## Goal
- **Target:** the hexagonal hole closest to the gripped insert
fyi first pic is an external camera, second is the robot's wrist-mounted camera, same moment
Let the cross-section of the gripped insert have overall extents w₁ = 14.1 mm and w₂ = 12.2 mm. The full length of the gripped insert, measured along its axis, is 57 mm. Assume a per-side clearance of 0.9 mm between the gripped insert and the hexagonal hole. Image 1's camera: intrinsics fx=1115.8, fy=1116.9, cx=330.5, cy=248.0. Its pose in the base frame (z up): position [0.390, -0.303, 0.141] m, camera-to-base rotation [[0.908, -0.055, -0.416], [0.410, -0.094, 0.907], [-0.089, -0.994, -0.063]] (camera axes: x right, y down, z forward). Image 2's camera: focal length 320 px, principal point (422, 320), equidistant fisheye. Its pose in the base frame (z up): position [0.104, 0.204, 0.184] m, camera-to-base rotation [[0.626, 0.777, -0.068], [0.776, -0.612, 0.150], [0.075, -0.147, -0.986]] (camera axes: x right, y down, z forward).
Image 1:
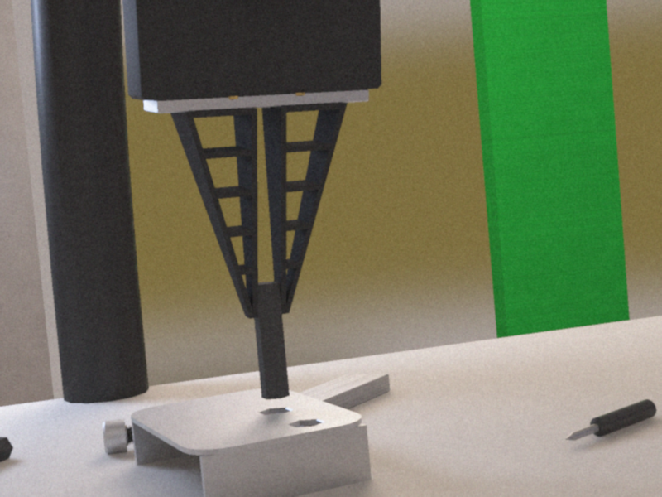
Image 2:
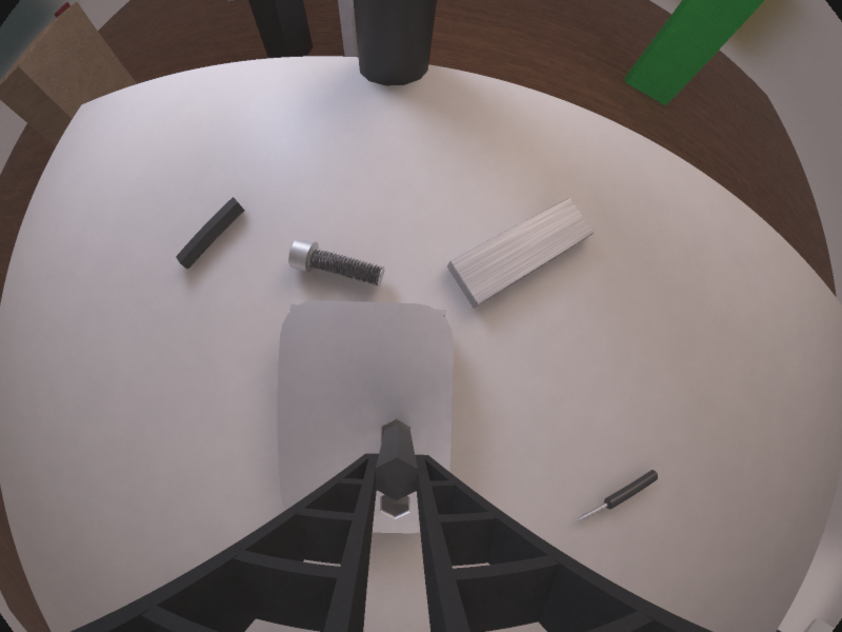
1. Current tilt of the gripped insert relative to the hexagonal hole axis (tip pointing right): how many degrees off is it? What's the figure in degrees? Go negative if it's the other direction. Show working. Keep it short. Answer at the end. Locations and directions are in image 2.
Tip at (397, 438)
50 mm back along its center line: (396, 472)
If it were straight, that would be at (396, 472)
The difference has a component of 0.2 px left
At about 3.2 px/mm, that's 0.2 / 3.2 = 0.1 mm
Its tail end leans asin(0.1 / 50) = 0° that way
Answer: 0

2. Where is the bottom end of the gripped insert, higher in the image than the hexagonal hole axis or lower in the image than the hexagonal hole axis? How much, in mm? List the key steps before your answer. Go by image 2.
Tip at (397, 438), hexagonal hole at (395, 435)
Gap along the axis ≈ 7.1 mm
Pushed straight in, it lands at (397, 435)
Its miss has a component of 0.2 px up in the image
Scale that way ≈ 1.97 px/mm
Offset = 0.2 / 1.97 = 0.1 mm
Answer: Higher, 0.1 mm

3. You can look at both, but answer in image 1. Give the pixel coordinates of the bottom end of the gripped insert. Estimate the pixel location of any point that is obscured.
(275, 396)

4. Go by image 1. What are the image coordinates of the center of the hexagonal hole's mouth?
(275, 411)

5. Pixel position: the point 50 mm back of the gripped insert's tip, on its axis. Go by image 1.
(266, 297)

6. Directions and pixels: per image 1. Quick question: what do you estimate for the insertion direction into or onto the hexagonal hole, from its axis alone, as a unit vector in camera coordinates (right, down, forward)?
[0.09, 0.99, 0.06]

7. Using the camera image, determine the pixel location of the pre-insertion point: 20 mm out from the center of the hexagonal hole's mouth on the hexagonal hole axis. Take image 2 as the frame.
(395, 445)

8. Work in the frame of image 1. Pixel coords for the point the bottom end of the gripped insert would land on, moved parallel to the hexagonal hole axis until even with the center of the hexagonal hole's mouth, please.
(277, 410)
